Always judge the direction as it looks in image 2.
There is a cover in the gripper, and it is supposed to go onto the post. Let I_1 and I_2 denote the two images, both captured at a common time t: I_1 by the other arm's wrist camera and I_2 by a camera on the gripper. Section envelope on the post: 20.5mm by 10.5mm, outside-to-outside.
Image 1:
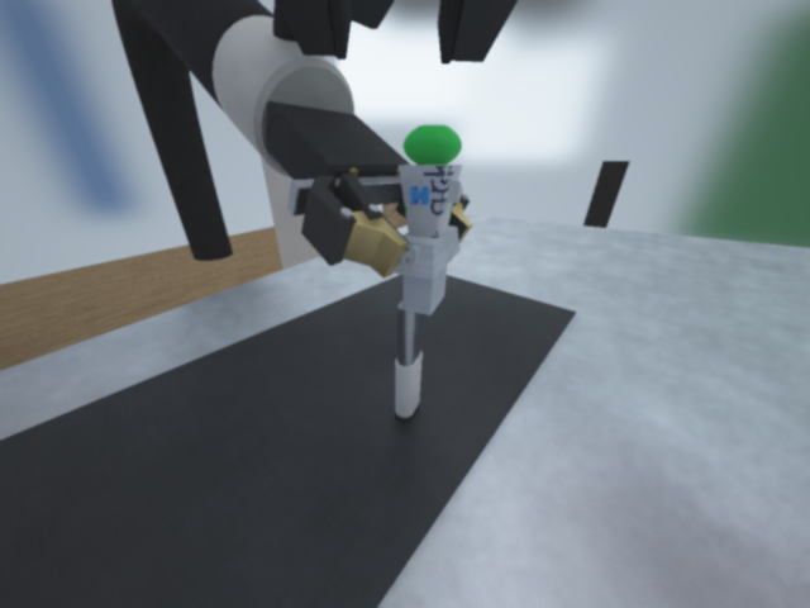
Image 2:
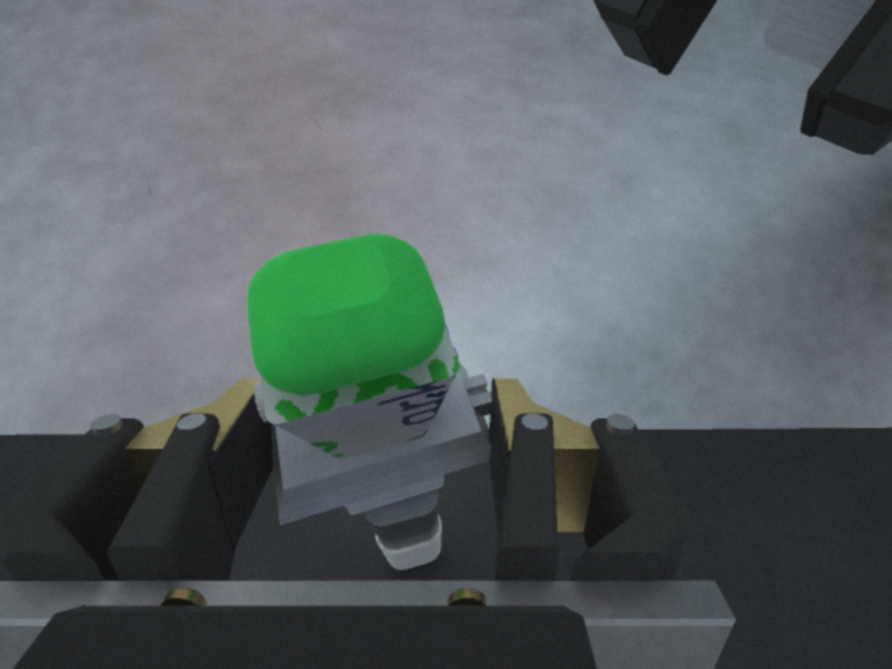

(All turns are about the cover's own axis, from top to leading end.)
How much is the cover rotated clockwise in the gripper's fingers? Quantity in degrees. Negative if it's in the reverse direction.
-17
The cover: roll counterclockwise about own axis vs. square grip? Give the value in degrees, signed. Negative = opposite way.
17
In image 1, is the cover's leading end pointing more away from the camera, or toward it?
Away
